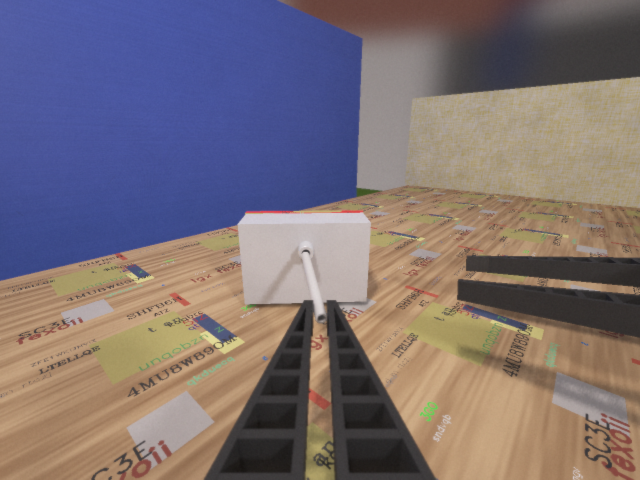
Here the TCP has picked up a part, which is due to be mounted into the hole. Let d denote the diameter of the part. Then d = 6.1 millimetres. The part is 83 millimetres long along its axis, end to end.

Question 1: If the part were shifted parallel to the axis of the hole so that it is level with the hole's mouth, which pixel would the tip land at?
(305, 250)
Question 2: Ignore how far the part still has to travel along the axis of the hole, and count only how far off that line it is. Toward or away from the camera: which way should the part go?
Away from the camera
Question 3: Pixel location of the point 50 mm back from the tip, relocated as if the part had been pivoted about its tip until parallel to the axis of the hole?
(305, 286)
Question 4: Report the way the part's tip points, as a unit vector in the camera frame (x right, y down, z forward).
[-0.14, -0.32, 0.94]
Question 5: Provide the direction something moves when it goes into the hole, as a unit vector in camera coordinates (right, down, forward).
[-0.05, -0.32, 0.95]
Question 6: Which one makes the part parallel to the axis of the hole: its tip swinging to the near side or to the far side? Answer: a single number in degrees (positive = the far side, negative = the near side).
0
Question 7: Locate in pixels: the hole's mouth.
(306, 253)
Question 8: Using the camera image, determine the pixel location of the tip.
(305, 255)
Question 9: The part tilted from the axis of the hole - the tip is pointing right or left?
Left
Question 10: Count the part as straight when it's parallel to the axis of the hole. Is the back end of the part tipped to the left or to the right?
right
